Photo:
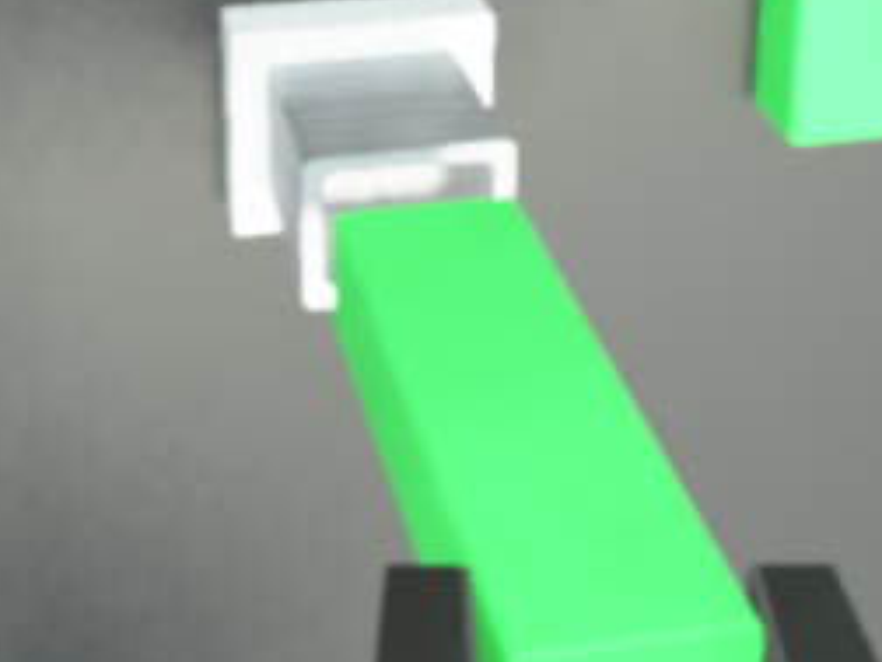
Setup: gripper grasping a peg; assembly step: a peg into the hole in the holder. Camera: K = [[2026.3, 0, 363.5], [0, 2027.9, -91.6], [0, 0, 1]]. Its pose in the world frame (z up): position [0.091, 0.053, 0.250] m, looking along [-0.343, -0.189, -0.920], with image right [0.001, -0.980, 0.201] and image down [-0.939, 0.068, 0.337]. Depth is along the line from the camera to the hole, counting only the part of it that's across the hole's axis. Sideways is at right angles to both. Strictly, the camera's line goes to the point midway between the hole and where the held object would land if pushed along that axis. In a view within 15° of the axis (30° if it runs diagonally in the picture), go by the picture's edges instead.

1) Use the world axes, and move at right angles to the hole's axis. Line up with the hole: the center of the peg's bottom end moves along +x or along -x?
-x
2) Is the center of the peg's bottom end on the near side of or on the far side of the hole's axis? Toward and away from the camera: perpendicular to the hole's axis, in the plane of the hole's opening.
near side
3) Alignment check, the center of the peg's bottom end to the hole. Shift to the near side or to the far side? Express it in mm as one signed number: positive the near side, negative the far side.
-8
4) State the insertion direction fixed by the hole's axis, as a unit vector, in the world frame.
[0.00, 0.00, -1.00]
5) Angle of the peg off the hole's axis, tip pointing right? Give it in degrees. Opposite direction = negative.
0
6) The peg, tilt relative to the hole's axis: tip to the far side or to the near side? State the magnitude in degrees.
0°
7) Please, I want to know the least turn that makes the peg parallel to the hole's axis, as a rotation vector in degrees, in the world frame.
[0, 0, 0]
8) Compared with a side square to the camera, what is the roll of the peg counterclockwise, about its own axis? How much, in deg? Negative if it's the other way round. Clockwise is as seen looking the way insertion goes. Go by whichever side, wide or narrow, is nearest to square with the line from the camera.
-22
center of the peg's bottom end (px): [425, 262]
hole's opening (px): [409, 224]
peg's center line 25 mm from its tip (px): [483, 388]
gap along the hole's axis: 22 mm
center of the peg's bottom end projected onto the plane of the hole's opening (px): [384, 173]
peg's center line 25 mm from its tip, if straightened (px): [483, 388]
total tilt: 0°
